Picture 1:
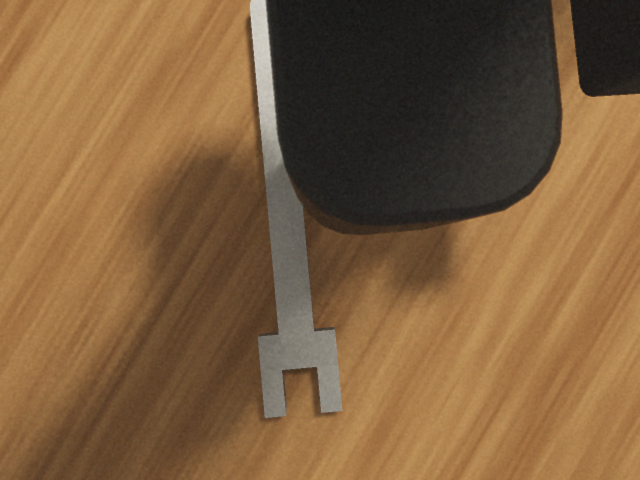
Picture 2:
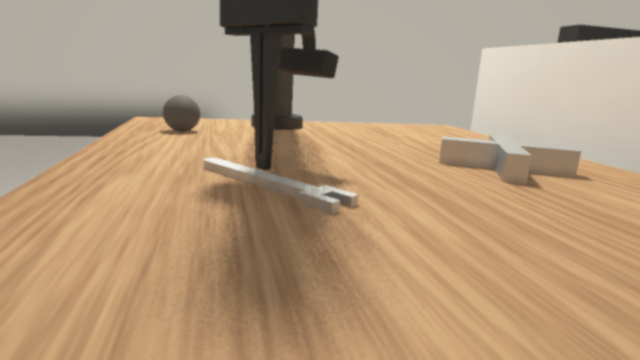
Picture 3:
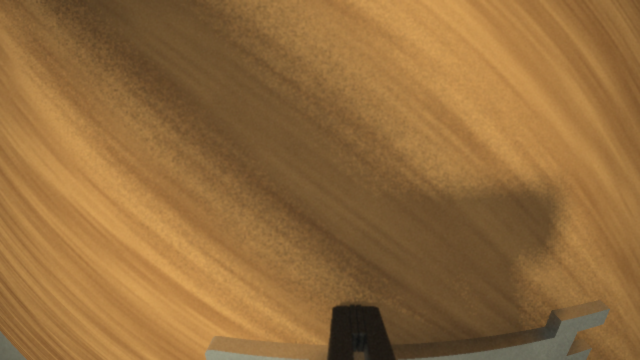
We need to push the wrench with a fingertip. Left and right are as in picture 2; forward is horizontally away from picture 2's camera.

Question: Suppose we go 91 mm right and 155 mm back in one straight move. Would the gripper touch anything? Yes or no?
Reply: Yes
